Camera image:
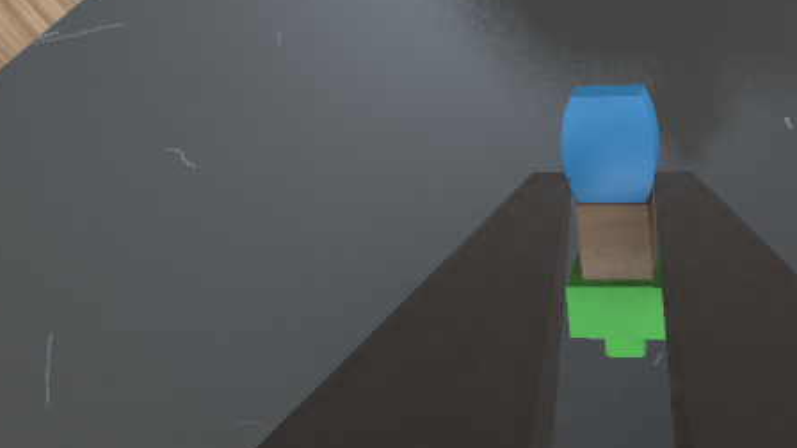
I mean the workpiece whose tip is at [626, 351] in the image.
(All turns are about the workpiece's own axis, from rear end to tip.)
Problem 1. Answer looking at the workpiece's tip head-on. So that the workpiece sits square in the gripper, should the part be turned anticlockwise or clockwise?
clockwise
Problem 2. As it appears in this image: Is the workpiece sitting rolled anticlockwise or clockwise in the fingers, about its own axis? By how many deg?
clockwise, 8°
